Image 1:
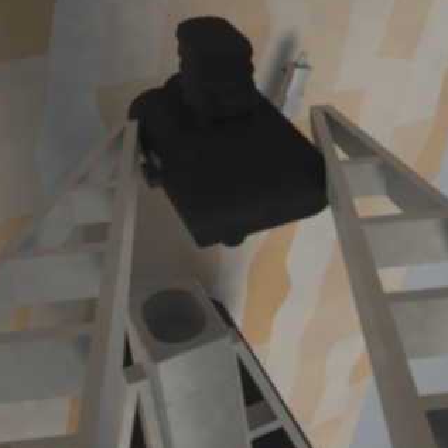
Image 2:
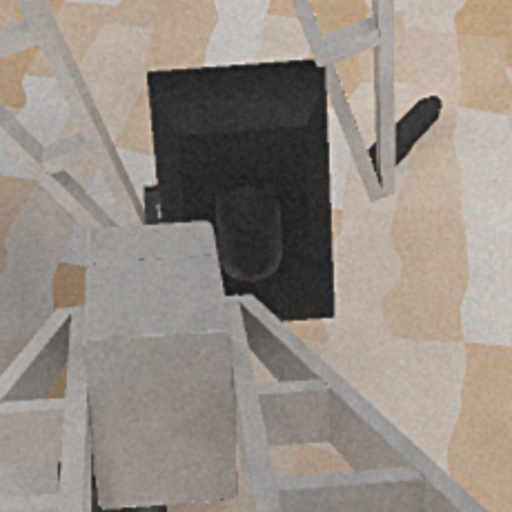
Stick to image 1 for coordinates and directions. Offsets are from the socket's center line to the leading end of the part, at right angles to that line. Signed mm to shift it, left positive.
11.4 mm

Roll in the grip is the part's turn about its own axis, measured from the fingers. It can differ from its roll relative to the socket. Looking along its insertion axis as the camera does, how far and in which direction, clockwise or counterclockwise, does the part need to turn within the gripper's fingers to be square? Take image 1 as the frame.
It needs to turn 18.1° clockwise in the fingers.

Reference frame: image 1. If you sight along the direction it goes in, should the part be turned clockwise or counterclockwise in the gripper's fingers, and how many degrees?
Clockwise, 18.1 degrees

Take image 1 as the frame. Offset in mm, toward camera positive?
-3.2 mm

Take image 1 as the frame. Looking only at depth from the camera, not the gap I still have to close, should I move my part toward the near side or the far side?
Toward the near side.

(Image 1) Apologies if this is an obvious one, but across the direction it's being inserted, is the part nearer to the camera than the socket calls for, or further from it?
further

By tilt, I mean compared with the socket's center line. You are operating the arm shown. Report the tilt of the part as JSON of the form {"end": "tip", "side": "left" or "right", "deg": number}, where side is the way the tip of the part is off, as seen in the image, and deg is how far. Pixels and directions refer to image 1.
{"end": "tip", "side": "left", "deg": 2.5}
